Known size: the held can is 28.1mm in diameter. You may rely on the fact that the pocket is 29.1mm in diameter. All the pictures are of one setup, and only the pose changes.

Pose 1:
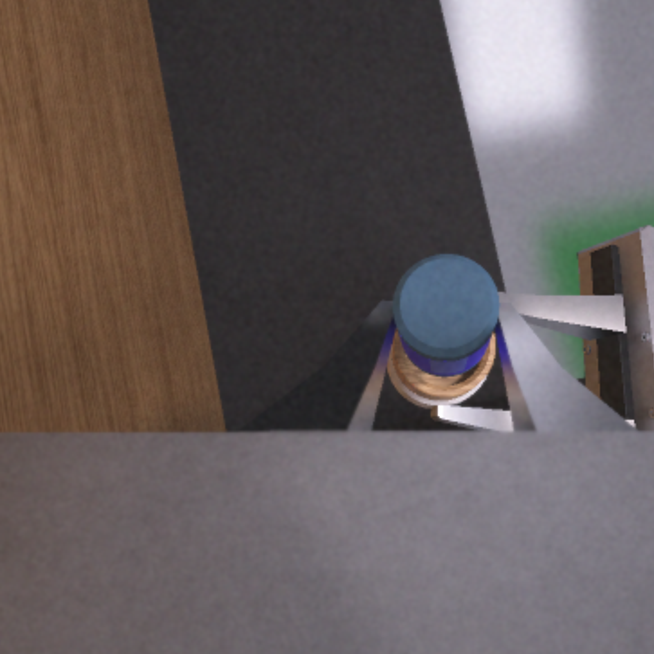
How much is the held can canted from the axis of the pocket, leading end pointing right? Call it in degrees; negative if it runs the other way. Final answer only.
+8
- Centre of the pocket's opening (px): [445, 343]
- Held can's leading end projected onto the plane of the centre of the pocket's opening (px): [437, 346]

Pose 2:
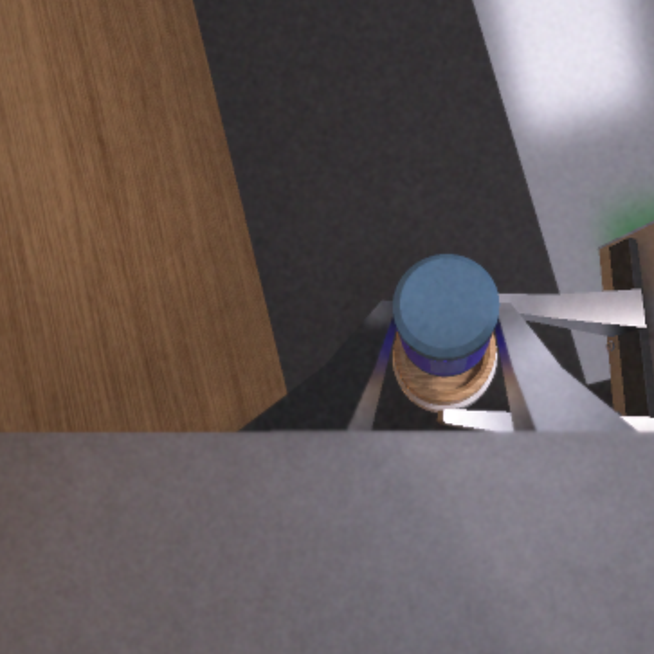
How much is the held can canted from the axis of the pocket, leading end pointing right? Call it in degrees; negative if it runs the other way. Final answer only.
0
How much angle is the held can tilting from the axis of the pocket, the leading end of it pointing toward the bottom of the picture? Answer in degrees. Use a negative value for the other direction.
0
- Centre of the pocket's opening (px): [445, 348]
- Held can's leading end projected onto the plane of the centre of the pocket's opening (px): [445, 348]

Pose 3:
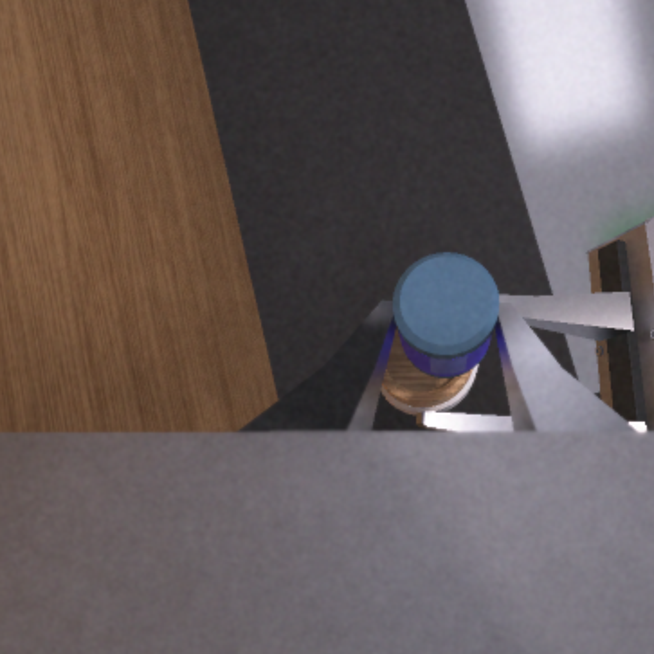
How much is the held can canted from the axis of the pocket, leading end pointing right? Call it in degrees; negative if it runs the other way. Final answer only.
0
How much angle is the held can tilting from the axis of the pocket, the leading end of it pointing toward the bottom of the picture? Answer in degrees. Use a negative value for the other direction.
0
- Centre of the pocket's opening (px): [424, 348]
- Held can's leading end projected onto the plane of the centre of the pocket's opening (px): [445, 348]

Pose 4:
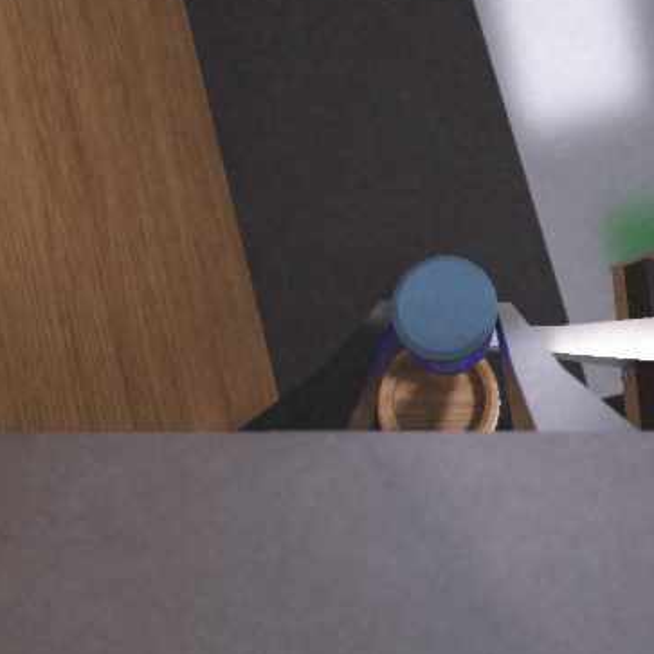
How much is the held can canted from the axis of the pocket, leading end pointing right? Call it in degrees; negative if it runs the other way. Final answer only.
+2
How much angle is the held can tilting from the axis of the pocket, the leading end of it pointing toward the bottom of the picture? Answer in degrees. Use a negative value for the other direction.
-2
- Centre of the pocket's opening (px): [439, 397]
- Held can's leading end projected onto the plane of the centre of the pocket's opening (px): [448, 332]

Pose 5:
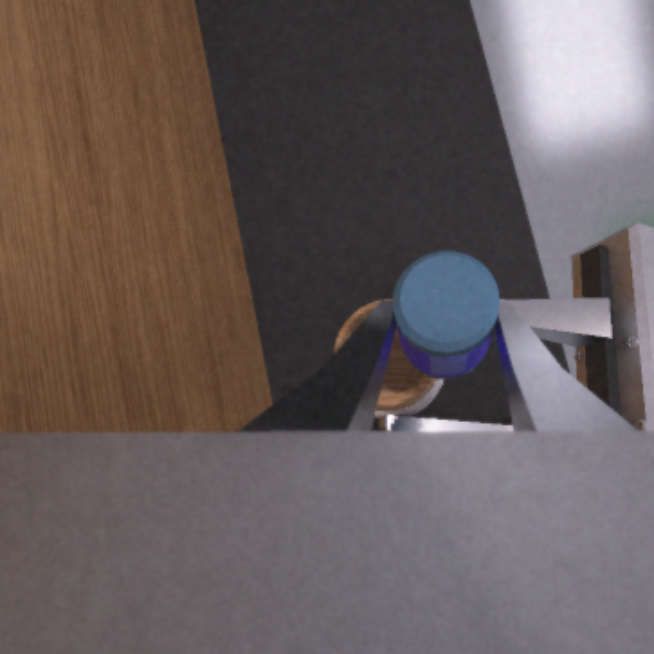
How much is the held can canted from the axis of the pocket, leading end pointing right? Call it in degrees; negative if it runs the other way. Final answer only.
0
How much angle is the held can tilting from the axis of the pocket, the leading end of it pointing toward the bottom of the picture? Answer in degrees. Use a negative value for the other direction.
+2
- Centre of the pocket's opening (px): [388, 350]
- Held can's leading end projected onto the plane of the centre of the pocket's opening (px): [445, 348]
